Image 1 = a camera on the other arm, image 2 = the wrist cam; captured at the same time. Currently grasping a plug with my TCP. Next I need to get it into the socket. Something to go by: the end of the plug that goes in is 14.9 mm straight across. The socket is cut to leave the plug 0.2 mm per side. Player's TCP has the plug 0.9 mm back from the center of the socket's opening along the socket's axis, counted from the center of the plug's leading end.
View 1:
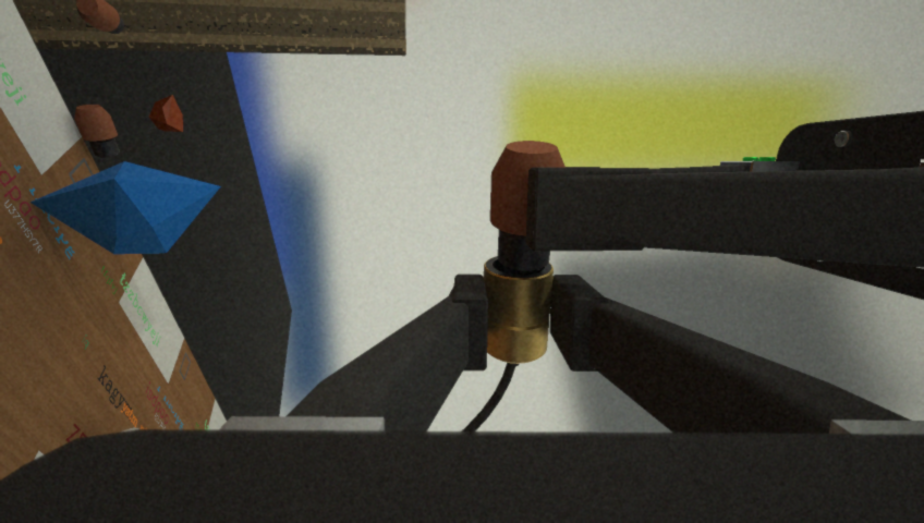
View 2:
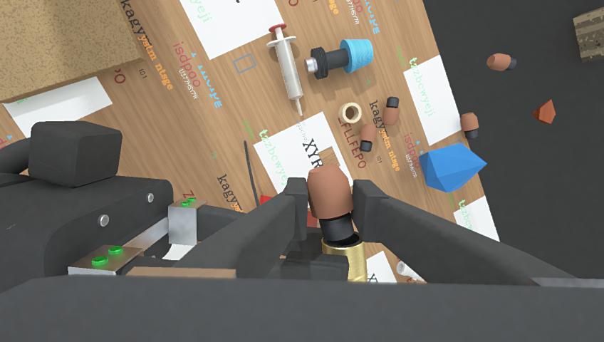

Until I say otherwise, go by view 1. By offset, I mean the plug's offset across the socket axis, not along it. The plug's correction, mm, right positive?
-1.3 mm
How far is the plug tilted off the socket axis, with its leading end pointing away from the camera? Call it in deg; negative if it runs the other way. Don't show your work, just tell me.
8
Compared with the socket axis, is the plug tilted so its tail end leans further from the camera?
No
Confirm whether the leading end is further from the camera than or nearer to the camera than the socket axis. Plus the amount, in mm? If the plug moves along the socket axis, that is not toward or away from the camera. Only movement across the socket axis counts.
Nearer, 1.6 mm
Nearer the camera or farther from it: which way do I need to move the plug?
Farther from it.
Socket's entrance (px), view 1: [518, 265]
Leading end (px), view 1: [522, 264]
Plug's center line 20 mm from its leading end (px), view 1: [527, 199]
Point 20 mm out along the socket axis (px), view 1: [521, 198]
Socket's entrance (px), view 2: [343, 238]
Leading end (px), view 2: [339, 237]
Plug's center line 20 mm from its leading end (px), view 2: [329, 197]
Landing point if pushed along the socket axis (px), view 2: [339, 239]
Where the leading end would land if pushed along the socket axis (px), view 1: [522, 267]
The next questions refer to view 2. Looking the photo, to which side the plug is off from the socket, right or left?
Left
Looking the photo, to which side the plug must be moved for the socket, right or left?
Right
